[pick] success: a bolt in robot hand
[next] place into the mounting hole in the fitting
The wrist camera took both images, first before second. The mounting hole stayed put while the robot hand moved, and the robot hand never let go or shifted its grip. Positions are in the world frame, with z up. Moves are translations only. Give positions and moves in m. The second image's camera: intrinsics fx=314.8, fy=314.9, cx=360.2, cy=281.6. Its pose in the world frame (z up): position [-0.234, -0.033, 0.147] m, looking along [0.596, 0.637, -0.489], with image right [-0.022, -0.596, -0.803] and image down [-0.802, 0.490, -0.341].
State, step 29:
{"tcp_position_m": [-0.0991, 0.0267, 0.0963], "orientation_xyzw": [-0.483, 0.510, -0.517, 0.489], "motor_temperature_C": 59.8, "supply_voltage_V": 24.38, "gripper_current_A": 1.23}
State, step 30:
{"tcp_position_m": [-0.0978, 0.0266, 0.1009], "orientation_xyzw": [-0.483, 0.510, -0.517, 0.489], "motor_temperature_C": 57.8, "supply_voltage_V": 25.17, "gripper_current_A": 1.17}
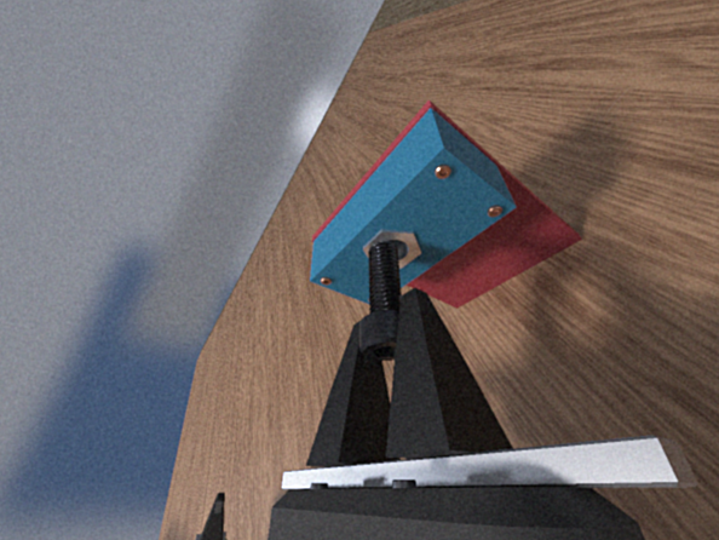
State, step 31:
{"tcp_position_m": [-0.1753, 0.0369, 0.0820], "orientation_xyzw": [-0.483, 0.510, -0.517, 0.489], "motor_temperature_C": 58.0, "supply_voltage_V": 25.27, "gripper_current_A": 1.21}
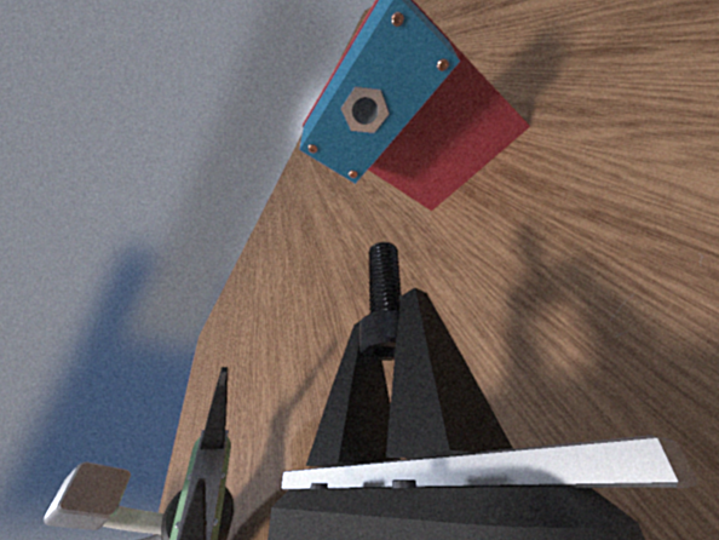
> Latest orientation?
[-0.483, 0.510, -0.517, 0.489]

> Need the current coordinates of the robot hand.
[-0.1753, 0.0369, 0.0820]

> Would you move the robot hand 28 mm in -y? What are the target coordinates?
[-0.1753, 0.0089, 0.0820]
